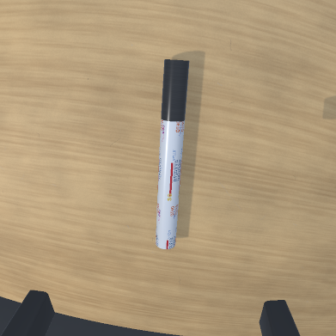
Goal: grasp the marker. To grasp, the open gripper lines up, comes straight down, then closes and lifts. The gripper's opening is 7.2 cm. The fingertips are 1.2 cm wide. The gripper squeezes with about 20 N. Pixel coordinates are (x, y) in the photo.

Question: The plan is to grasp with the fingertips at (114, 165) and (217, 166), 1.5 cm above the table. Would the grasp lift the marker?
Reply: No
